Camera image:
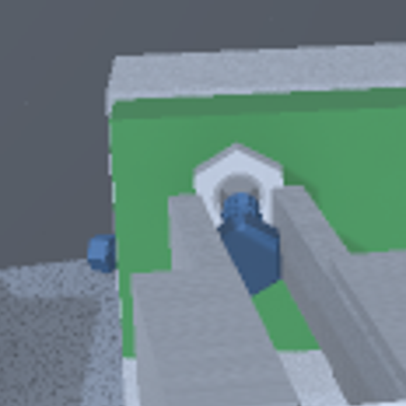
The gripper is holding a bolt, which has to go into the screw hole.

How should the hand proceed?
It's lined up and straight, so guide it straight in.

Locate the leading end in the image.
[240, 211]

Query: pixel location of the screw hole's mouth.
[239, 198]

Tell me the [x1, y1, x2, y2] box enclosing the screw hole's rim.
[218, 178, 260, 218]

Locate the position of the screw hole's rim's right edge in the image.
[260, 197]

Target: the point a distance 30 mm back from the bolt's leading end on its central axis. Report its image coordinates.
[246, 261]

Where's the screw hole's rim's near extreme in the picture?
[237, 178]

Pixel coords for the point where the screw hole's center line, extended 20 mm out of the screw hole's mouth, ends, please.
[242, 229]

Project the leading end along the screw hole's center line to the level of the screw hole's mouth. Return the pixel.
[239, 198]
